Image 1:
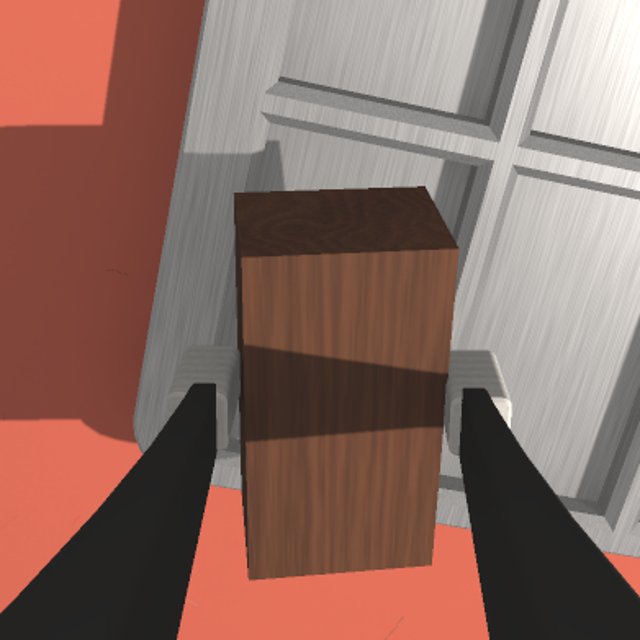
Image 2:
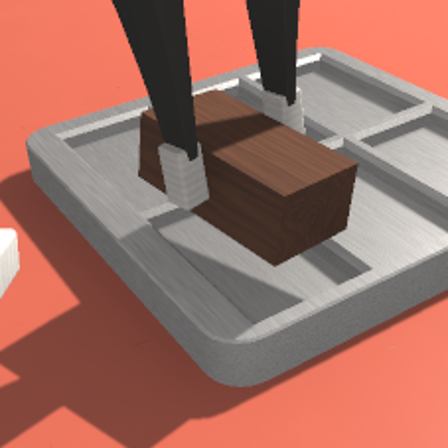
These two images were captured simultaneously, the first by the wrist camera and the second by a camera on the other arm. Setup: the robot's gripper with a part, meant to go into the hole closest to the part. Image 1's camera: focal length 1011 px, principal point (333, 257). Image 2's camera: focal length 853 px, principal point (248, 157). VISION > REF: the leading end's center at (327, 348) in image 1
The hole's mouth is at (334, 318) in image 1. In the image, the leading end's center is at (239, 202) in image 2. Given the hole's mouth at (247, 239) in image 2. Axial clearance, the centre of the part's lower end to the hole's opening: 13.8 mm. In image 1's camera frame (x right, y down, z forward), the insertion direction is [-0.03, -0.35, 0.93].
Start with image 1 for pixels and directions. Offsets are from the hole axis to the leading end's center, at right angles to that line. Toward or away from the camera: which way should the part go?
Away from the camera
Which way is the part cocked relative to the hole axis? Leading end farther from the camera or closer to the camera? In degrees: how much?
7° closer
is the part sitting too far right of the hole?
no
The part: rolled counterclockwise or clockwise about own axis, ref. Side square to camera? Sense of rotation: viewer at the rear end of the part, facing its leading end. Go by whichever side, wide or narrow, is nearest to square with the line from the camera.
Clockwise
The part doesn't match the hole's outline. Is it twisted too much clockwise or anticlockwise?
anticlockwise
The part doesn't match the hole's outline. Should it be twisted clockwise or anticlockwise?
clockwise
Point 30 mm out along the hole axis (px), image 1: (340, 399)
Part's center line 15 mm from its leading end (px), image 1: (339, 399)
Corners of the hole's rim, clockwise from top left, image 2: (145, 214), (241, 178), (363, 268), (255, 318)
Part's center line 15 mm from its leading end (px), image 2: (243, 158)
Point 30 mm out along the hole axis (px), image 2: (241, 152)
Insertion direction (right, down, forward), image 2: [0.06, 0.88, 0.48]
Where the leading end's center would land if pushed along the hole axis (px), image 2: (242, 241)
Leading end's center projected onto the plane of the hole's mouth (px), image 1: (325, 314)
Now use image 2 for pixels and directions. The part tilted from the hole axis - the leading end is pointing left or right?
Left
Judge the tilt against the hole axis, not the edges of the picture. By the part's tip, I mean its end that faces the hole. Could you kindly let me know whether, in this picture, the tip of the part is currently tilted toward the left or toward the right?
The tip is tilted toward the left.
